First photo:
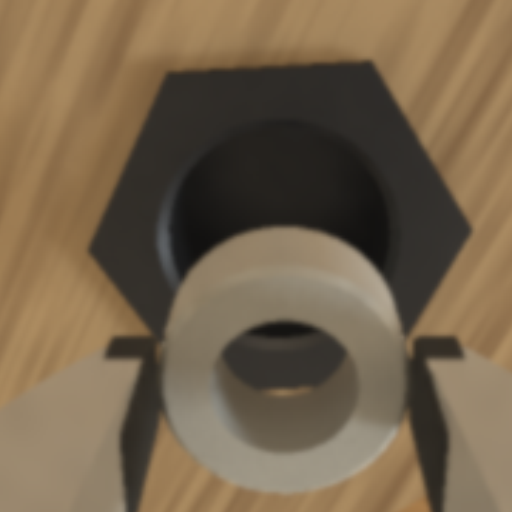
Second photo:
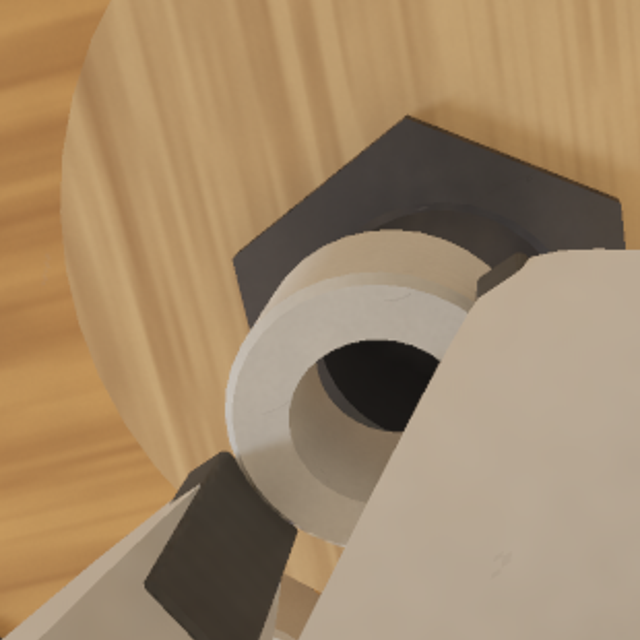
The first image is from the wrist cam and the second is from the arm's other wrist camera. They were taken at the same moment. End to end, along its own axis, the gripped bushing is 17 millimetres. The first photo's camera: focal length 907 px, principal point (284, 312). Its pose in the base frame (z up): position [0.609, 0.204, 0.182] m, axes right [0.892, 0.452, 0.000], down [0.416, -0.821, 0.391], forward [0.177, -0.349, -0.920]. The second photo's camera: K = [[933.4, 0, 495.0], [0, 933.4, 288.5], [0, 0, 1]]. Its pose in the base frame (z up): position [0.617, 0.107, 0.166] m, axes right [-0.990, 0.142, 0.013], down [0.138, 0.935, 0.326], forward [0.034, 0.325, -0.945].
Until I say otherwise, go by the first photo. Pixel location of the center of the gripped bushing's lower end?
(283, 336)

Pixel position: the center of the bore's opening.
(279, 240)

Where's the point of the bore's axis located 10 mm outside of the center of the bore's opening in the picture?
(278, 260)

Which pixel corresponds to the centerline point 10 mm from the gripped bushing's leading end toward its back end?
(284, 365)

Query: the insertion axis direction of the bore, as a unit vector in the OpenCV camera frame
[0.00, -0.39, 0.92]

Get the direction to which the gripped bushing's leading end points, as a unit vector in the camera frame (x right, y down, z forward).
[-0.01, -0.39, 0.92]

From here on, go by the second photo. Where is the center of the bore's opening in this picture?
(443, 336)

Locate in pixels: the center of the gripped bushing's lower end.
(395, 361)

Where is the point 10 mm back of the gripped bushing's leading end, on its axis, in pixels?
(387, 395)

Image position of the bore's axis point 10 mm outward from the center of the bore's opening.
(440, 362)

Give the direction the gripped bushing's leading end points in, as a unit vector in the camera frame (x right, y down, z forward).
[-0.01, -0.33, 0.94]

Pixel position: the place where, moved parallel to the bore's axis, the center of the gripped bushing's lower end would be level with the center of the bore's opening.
(409, 300)

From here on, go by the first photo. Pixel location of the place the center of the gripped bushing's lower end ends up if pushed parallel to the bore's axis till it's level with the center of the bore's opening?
(283, 282)

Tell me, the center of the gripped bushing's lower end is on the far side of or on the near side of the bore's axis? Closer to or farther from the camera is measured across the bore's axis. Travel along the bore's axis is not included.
Far side

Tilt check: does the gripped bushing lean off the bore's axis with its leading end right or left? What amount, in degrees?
0 deg

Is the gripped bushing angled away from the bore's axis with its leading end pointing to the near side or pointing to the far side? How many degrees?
0 deg
